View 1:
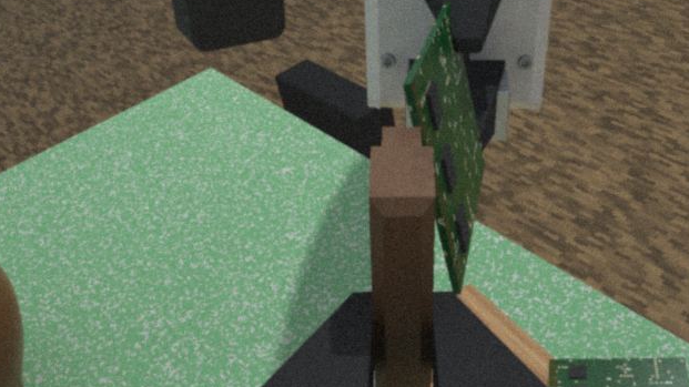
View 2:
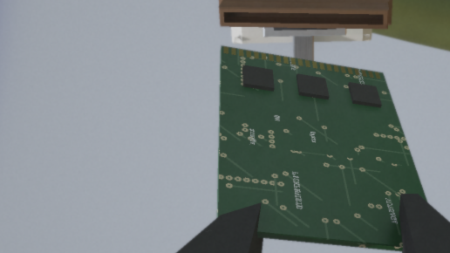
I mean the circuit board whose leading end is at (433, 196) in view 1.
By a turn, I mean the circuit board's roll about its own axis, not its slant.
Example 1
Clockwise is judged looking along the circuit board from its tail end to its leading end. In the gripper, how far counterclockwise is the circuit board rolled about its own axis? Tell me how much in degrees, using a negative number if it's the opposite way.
-14
